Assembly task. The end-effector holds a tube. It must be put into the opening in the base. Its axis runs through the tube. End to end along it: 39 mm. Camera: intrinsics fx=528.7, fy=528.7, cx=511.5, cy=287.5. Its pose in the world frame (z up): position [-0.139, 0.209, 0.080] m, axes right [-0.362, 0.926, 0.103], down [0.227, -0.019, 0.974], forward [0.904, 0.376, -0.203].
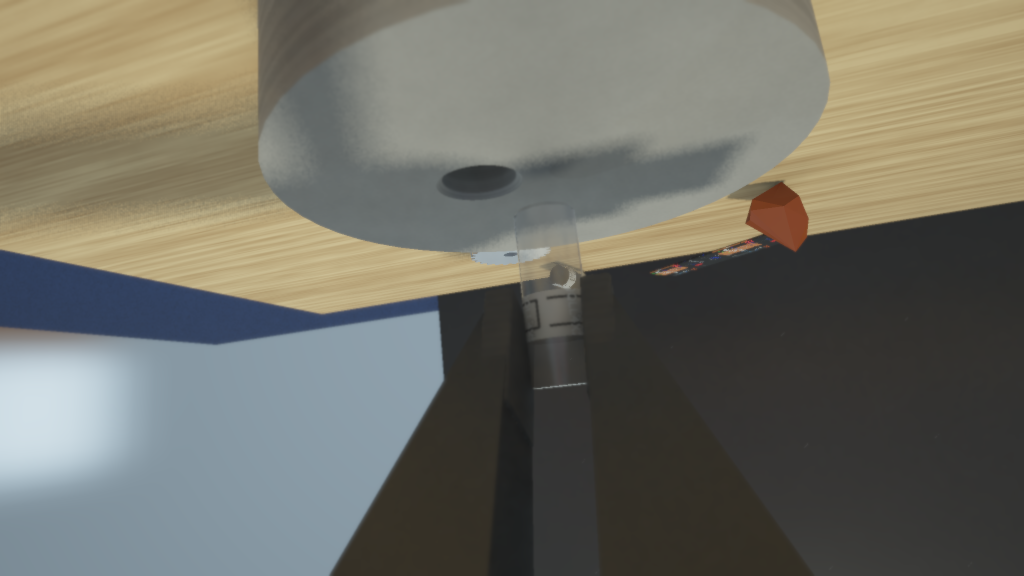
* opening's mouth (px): [479, 183]
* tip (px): [543, 211]
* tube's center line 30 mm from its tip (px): [559, 341]
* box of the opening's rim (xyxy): [442, 167, 516, 198]
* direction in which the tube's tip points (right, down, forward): [-0.10, -0.97, 0.20]
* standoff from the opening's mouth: 7.9 mm
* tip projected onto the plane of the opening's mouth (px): [539, 179]
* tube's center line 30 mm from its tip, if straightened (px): [559, 341]
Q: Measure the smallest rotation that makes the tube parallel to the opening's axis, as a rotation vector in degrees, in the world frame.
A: [0, 0, 0]
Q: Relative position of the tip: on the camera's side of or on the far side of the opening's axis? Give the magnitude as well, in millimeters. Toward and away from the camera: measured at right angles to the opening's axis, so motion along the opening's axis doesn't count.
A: far side, 1.3 mm
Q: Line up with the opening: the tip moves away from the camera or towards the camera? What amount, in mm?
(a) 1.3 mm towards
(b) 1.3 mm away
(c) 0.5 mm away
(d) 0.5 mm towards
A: a
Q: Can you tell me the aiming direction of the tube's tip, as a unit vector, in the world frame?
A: [0.00, 0.00, -1.00]
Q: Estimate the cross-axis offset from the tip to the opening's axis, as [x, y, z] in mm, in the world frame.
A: [4.3, -13.2, 0.0]
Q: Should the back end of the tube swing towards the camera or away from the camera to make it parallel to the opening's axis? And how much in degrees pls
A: 0 deg
